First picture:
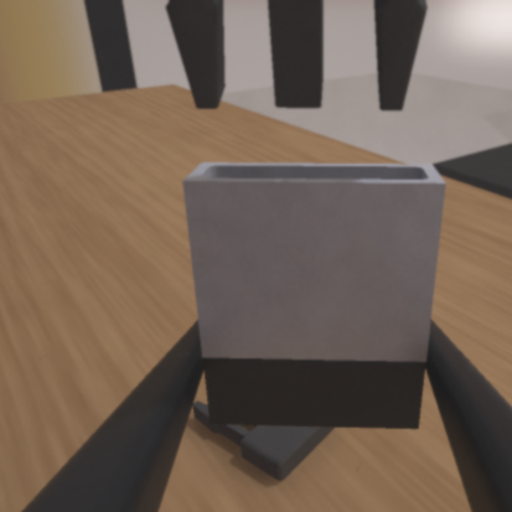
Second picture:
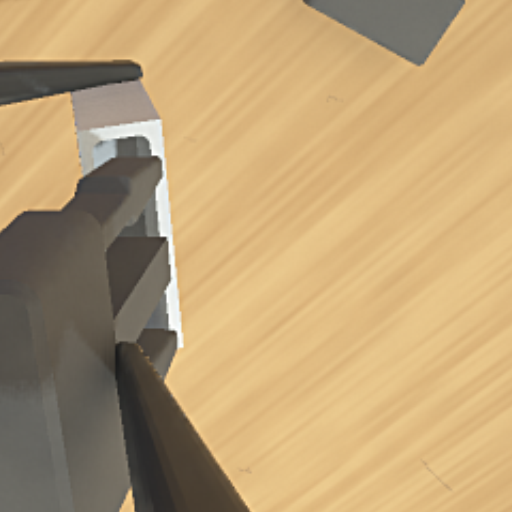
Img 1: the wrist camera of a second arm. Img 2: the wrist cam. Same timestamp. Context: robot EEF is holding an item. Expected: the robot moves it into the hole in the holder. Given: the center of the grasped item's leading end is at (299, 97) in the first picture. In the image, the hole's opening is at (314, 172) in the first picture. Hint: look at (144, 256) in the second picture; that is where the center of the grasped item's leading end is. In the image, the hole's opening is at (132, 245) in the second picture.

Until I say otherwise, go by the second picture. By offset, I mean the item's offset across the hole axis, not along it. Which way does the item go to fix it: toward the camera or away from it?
Away from the camera, 2.0 mm.
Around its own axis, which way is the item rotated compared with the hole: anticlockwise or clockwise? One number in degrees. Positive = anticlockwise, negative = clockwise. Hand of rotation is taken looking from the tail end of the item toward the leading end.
-1
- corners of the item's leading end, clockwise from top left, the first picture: (204, 84), (399, 86), (403, 111), (195, 108)
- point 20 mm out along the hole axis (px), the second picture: (146, 297)
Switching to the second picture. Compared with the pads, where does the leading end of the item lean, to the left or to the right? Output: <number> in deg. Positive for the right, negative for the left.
21
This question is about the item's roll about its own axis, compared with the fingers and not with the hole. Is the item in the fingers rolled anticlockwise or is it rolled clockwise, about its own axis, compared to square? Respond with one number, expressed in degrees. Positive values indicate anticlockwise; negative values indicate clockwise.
8
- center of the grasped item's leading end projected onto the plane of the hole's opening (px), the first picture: (300, 170)
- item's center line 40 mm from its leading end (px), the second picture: (46, 403)
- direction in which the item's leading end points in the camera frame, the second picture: [0.35, -0.43, 0.83]
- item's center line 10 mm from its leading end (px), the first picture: (297, 26)
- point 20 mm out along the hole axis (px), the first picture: (314, 27)
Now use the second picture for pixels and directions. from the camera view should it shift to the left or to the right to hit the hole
to the left
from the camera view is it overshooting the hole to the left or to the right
to the right
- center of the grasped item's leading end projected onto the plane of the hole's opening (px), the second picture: (137, 231)
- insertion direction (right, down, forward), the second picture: [-0.01, -0.41, 0.91]
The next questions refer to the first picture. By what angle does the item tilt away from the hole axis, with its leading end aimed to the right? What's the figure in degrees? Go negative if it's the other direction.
1
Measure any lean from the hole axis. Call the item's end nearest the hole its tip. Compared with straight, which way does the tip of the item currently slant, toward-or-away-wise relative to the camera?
Away from the camera
